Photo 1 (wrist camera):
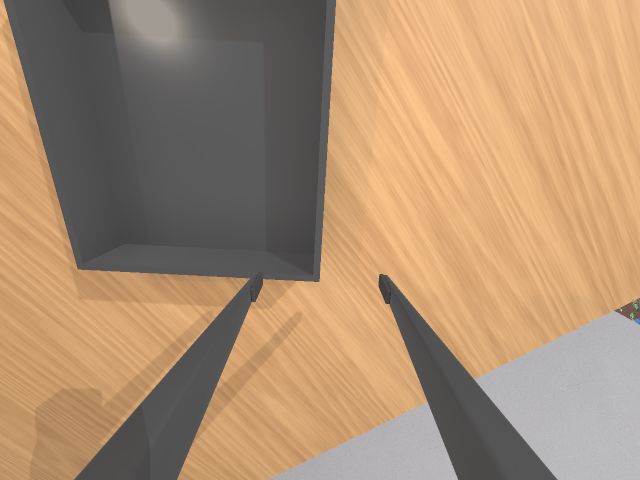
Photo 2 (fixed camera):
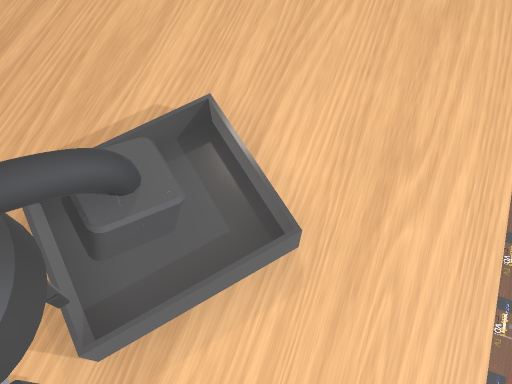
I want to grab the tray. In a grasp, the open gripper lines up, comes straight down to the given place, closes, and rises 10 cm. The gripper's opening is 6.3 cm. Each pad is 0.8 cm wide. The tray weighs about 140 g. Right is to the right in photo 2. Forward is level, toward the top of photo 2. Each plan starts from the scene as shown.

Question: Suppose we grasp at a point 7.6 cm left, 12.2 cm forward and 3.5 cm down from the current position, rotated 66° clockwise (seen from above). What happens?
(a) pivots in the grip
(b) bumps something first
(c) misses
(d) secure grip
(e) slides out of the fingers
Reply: e

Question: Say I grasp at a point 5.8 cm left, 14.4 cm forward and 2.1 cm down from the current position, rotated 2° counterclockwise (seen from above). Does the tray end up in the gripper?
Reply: Yes

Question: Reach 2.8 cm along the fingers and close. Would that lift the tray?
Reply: No

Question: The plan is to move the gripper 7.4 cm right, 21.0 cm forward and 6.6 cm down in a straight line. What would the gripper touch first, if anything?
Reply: The tray

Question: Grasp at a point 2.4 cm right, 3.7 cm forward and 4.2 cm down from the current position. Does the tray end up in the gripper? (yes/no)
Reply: yes

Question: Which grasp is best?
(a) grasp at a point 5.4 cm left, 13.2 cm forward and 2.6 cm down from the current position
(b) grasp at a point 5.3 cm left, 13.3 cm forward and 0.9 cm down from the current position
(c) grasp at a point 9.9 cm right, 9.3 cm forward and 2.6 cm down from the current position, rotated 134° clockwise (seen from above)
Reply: (a)

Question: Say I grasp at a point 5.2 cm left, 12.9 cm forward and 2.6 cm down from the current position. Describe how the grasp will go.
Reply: It's held firmly, and lifts cleanly.

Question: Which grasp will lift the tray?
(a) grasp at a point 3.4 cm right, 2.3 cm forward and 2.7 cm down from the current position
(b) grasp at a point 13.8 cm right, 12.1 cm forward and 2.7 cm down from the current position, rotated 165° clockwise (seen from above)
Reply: (a)

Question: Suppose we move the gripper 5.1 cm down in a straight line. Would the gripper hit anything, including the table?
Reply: Yes

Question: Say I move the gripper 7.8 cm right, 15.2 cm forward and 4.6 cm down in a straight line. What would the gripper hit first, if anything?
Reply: The tray
